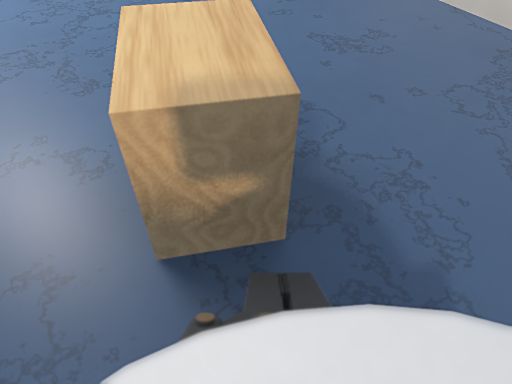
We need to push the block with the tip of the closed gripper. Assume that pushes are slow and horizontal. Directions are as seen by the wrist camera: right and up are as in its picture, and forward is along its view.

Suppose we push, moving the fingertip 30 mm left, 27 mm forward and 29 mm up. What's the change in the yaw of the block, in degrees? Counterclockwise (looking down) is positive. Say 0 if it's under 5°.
-12
